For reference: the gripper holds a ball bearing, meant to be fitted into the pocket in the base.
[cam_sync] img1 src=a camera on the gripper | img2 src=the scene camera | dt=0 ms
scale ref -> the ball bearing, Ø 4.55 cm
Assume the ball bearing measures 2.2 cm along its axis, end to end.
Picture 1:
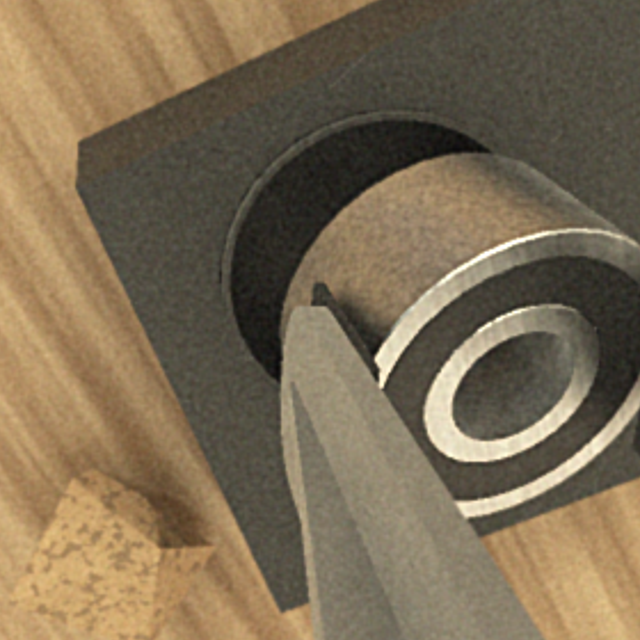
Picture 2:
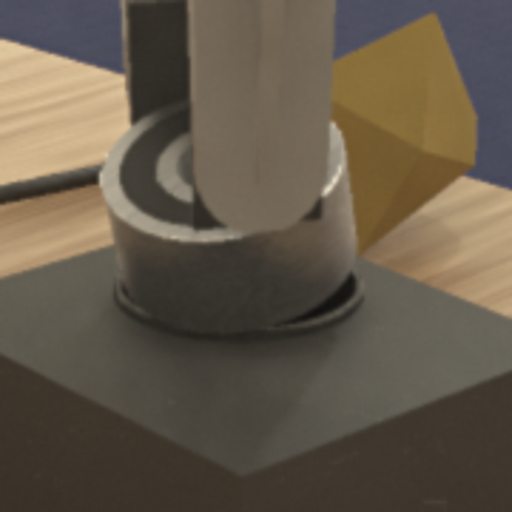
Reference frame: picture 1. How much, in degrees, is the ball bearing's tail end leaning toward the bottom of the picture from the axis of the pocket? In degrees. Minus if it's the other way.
12.5

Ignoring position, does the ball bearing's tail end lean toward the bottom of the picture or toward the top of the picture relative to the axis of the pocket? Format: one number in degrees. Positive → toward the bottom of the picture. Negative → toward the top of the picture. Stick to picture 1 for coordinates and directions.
12.5

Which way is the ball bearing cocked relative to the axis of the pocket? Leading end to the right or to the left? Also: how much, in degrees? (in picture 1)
left, 14.4°

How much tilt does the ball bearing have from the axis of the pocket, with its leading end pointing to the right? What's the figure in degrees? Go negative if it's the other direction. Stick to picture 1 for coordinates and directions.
-14.4

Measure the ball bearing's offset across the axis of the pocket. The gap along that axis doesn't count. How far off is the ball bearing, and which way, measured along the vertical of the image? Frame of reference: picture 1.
1.4 mm toward the bottom
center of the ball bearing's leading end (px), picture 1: (427, 299)
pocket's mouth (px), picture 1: (382, 274)
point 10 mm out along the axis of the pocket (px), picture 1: (400, 295)
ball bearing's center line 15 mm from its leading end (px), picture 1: (483, 357)
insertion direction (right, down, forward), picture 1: [0.00, -0.38, 0.92]
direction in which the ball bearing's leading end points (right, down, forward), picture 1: [-0.25, -0.56, 0.79]
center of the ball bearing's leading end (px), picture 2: (239, 255)
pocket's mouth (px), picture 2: (239, 282)
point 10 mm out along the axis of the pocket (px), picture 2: (239, 234)
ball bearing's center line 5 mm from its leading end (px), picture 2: (235, 234)
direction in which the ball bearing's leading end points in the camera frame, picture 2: [0.10, 0.70, 0.70]
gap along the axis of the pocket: 7.6 mm
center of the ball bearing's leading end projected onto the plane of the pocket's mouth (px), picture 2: (239, 292)
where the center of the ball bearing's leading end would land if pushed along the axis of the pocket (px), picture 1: (412, 283)

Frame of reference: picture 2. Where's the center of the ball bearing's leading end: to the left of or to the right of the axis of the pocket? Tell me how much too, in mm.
0.0 mm

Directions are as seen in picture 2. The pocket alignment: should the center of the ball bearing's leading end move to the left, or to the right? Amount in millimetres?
0.0 mm
